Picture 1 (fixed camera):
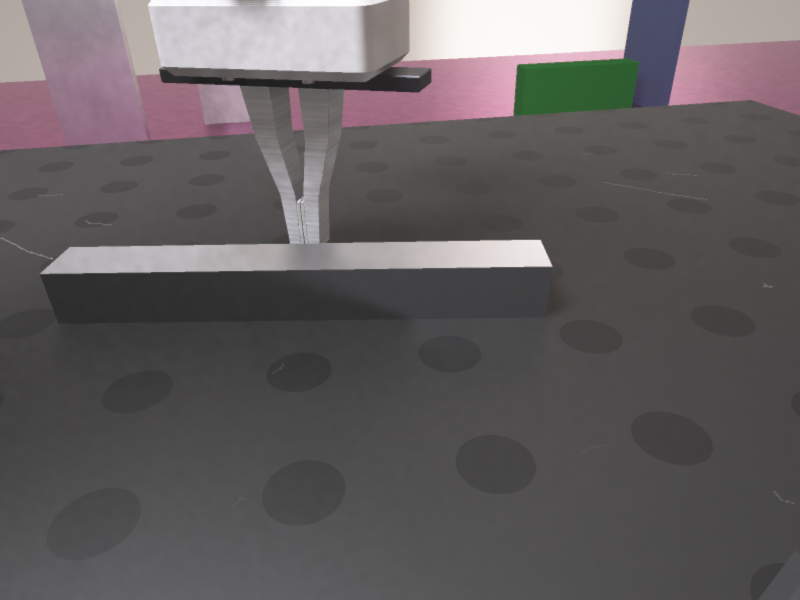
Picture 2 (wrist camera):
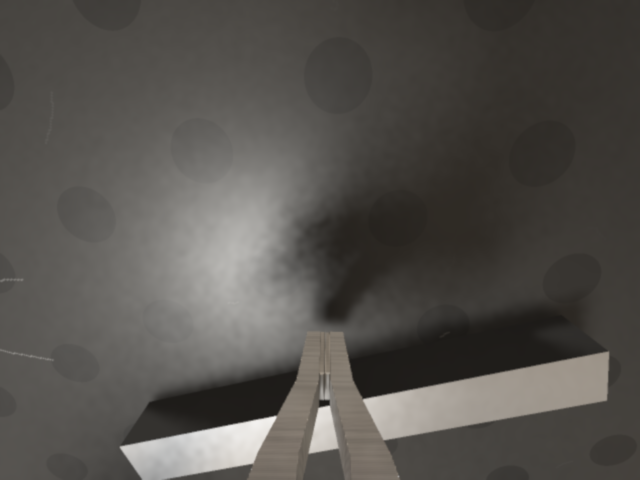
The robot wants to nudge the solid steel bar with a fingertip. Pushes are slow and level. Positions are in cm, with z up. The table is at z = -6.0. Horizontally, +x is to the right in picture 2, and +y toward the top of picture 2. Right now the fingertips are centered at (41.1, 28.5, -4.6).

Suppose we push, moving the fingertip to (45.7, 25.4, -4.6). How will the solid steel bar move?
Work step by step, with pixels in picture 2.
The push goes from (325, 343) to (426, 401).
In picture 2, it goes mostly right.
The center of mass is at (347, 401).
The push's line passes above the center of mass.
Pushing right, above the center of mass, turns it clockwise.
Answer: It slides, and turns clockwise by about 15° (seen from above).
